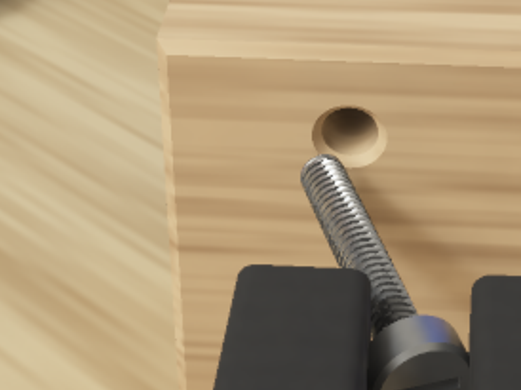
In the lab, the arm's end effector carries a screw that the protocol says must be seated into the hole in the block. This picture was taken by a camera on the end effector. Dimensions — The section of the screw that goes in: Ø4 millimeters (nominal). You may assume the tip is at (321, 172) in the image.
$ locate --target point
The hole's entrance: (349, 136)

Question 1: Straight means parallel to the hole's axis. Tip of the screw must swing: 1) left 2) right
2
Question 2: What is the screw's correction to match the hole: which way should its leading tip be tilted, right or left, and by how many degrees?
Right, 20 degrees
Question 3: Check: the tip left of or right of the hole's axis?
Left
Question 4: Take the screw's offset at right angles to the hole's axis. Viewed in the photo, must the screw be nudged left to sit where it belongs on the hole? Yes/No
No
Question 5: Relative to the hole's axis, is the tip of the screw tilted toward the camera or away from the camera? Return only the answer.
Away
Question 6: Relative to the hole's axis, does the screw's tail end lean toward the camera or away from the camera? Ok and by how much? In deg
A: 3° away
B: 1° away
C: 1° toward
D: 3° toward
D
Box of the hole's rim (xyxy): [320, 112, 378, 160]
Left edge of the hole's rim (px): (320, 133)
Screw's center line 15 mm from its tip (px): (374, 282)
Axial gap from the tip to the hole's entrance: 1.8 mm
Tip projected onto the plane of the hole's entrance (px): (323, 159)
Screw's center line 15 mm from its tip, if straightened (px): (305, 291)
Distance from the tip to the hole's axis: 3.4 mm
